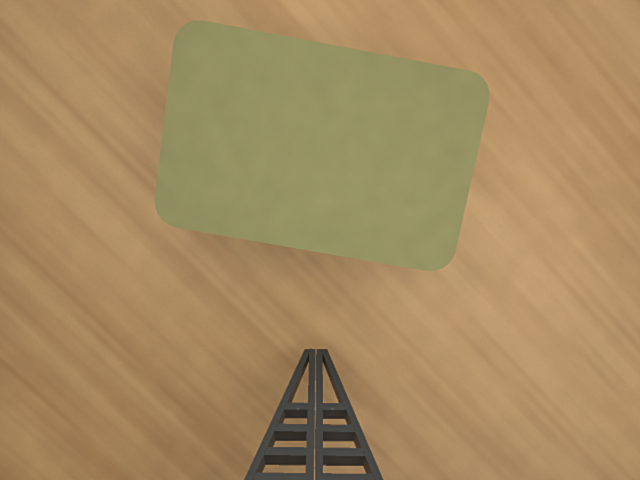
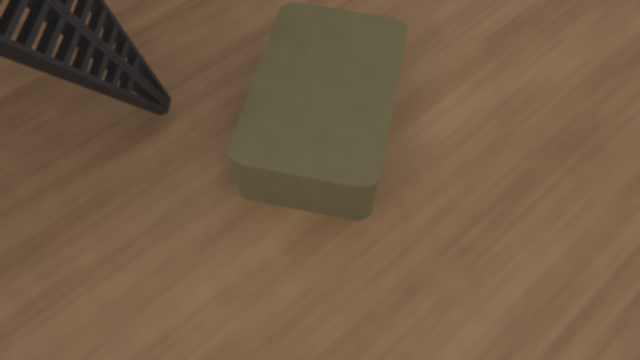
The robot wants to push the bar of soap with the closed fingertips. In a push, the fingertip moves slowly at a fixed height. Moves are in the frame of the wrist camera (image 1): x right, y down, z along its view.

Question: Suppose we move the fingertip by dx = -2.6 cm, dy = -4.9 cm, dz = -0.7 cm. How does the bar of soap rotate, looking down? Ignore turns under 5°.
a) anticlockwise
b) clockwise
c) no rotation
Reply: b
